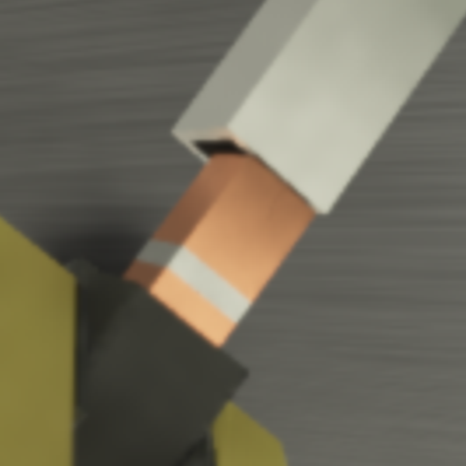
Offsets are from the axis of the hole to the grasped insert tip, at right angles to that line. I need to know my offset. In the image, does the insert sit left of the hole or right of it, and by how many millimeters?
Right of it, 2 mm
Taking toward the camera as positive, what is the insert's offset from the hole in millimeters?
2 mm
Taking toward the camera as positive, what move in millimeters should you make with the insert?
-2 mm
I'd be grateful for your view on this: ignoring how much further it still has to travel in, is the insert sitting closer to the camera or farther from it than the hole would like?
closer
